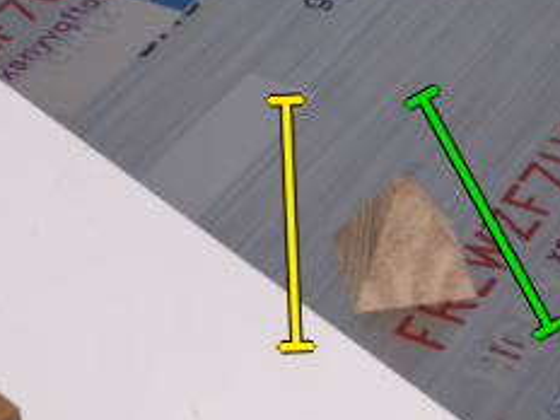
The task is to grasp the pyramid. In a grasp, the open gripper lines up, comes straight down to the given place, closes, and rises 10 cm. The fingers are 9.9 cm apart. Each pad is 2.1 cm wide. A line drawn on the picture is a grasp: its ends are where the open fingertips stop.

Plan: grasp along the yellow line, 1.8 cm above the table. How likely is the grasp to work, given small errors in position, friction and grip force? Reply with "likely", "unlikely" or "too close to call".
unlikely
